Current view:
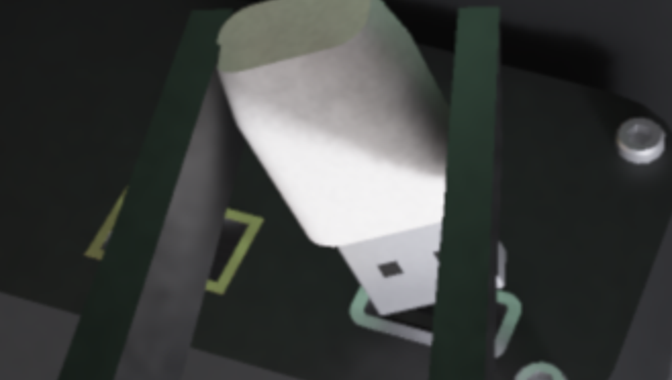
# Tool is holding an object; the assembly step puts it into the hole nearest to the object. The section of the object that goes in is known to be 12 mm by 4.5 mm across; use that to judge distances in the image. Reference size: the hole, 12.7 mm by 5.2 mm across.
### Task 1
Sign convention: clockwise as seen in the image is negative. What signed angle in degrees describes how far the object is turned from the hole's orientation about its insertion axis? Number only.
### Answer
19
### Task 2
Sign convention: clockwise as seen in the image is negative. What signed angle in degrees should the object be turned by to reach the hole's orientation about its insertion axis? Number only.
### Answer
-19
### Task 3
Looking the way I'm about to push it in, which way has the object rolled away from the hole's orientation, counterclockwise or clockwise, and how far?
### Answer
Counterclockwise, 19°.
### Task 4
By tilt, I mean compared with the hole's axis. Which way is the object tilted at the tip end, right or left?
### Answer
Right
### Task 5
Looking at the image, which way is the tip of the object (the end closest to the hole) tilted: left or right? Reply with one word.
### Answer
right
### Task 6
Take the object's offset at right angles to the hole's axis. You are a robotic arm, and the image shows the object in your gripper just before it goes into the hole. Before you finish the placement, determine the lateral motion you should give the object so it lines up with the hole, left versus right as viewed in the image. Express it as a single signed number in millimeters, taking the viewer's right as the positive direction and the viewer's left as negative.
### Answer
-1 mm
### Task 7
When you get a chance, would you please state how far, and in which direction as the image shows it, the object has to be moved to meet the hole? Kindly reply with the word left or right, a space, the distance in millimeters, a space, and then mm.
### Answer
left 1 mm
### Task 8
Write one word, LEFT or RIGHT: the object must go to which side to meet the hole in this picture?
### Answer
LEFT
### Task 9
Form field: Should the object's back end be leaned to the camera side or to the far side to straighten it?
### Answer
The back end should be leaned 8° to the camera side.
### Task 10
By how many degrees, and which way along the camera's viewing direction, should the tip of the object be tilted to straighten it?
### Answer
8° away from the camera
